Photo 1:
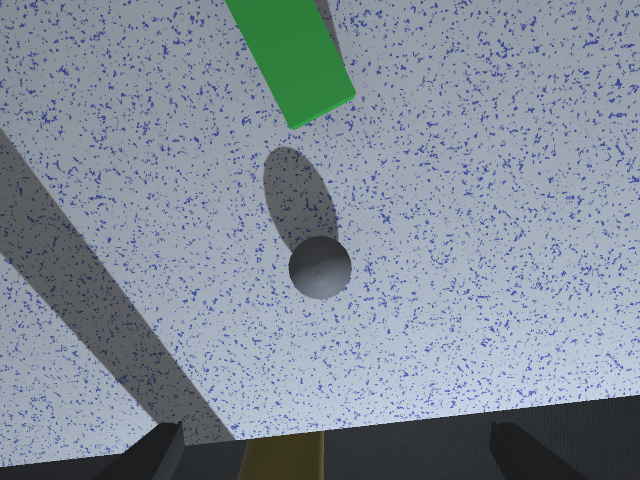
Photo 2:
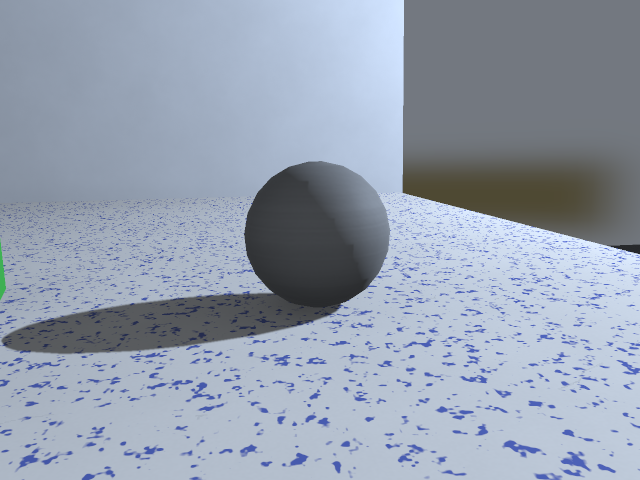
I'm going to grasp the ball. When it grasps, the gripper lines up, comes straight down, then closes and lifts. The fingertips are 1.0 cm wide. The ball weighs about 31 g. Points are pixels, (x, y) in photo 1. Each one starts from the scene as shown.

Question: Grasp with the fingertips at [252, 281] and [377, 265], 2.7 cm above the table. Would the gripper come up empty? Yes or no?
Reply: No

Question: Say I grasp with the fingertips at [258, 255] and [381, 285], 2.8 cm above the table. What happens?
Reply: It's held firmly, and lifts cleanly.

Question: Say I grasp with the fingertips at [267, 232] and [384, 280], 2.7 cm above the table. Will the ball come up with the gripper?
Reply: Yes.

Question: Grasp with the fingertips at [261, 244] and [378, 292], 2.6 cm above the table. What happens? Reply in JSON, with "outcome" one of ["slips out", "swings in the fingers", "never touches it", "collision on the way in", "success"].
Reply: {"outcome": "success"}

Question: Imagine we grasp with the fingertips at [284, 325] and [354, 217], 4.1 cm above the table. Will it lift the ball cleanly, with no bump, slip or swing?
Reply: No.

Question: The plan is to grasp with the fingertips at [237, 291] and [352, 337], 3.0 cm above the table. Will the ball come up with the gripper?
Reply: No.

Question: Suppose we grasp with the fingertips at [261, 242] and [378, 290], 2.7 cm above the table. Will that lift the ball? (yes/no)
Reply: yes

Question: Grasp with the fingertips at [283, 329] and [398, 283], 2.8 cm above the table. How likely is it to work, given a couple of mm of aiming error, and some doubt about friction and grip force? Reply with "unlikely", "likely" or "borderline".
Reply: unlikely

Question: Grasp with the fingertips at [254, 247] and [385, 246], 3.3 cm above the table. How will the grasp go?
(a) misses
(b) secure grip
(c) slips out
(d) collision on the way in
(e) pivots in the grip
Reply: c

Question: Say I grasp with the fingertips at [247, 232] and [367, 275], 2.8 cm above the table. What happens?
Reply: It's held firmly, and lifts cleanly.
